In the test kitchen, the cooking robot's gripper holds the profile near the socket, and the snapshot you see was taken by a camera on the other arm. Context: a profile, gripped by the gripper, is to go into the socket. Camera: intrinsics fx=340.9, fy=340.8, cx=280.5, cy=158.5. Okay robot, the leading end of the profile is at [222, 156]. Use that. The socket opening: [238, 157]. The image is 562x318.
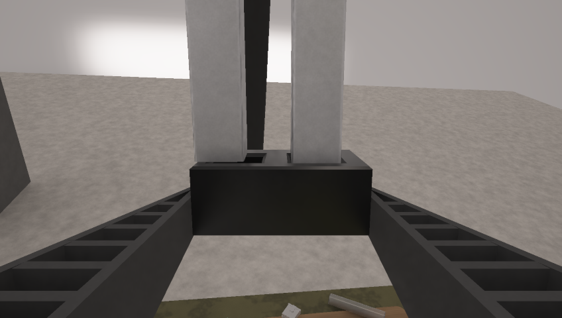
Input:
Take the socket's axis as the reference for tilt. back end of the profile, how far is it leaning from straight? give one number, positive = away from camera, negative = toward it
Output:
-2°
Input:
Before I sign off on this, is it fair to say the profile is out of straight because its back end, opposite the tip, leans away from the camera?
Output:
No
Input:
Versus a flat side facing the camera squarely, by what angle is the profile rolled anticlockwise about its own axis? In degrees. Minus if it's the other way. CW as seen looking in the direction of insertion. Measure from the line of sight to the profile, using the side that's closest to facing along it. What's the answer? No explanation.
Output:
-9
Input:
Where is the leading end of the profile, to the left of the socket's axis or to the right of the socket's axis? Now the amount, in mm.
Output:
Left, 7 mm
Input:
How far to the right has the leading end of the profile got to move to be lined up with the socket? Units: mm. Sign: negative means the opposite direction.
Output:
7
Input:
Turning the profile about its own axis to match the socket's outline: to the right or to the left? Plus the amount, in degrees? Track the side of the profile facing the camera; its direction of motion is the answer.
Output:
Left, 1 deg
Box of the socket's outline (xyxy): [209, 153, 263, 162]
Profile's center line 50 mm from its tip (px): [217, 33]
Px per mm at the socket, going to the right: 2.3
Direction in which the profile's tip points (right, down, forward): [0.00, 0.97, 0.23]
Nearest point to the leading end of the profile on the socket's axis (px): [238, 156]
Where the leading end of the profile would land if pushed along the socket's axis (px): [222, 157]
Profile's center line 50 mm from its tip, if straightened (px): [218, 34]
